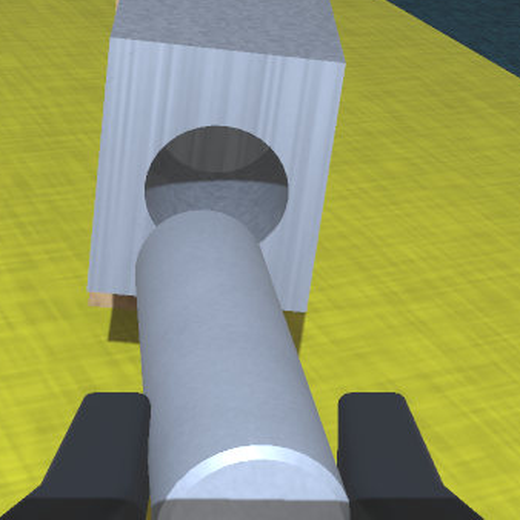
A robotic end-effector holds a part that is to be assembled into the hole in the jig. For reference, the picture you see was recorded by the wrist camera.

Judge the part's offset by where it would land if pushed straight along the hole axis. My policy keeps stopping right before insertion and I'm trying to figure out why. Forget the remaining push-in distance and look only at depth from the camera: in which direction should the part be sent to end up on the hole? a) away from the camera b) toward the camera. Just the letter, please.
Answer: b
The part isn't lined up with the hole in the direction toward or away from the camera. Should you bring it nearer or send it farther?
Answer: Nearer
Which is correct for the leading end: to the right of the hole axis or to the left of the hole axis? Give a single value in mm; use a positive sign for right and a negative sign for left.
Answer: -2
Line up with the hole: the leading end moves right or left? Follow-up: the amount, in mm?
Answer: Right, 2 mm
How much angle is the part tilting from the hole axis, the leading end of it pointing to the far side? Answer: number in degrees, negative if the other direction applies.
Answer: 9
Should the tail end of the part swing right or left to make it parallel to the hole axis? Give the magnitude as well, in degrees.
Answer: Left, 5°
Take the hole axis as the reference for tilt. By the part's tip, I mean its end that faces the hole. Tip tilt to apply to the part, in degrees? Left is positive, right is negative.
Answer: -5°
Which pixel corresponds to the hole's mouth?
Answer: (216, 192)
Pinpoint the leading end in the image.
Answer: (199, 269)
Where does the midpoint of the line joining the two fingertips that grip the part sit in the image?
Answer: (244, 442)
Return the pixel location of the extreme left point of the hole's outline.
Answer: (144, 190)
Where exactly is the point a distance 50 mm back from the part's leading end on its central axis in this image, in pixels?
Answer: (228, 411)
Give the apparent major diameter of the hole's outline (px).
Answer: 144 px
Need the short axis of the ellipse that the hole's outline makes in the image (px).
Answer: 130 px
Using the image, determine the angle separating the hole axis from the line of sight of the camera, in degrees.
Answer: 26°
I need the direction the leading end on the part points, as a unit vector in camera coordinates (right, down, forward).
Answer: [-0.12, -0.21, 0.97]
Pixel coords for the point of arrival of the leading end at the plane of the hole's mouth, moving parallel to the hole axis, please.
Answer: (200, 236)
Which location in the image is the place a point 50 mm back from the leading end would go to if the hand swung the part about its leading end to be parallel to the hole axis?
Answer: (193, 468)
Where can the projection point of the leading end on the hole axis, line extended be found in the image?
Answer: (216, 223)
